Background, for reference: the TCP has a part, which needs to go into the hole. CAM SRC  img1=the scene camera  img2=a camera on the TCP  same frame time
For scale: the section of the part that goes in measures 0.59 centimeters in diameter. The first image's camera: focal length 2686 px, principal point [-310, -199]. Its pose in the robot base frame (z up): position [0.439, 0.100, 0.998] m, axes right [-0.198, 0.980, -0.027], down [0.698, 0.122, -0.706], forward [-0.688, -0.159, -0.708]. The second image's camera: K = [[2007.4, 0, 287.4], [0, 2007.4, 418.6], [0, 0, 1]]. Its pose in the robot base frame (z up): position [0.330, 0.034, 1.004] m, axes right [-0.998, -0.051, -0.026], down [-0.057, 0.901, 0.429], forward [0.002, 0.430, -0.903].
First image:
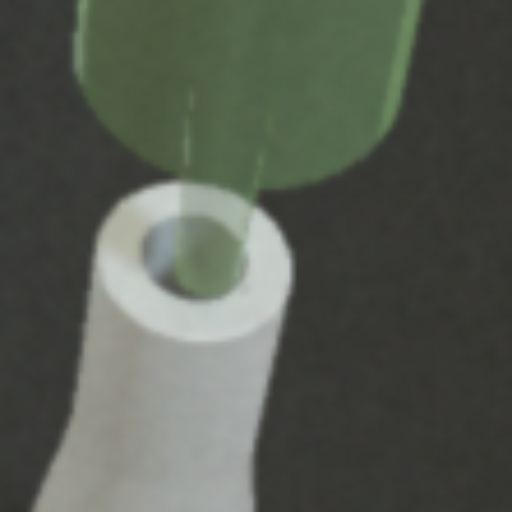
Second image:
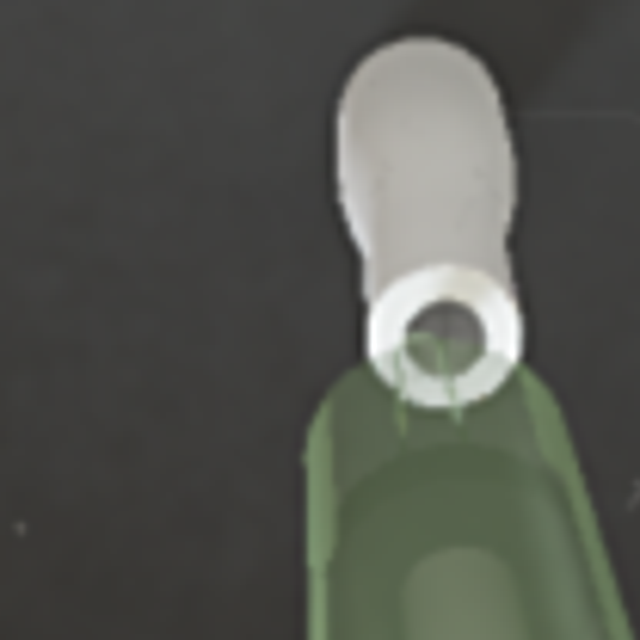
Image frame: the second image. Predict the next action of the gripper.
Shift the part 2.6 mm to the right. Then guide it straight in.
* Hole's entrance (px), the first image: [193, 257]
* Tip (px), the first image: [206, 271]
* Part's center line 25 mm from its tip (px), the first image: [239, 47]
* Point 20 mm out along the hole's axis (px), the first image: [223, 90]
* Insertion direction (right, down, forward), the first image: [0.03, 0.71, 0.71]
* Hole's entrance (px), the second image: [445, 339]
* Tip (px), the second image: [419, 354]
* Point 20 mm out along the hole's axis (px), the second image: [455, 430]
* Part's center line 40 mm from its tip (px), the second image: [453, 555]
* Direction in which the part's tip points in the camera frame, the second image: [-0.01, -0.41, 0.91]
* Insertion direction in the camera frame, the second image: [0.03, -0.43, 0.90]
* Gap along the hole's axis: 1.9 mm
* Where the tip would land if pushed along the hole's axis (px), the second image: [418, 346]
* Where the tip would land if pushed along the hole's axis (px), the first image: [204, 285]

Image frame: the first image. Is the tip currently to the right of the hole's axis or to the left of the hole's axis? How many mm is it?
Right, 1.1 mm

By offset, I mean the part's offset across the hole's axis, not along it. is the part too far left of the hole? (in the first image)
no
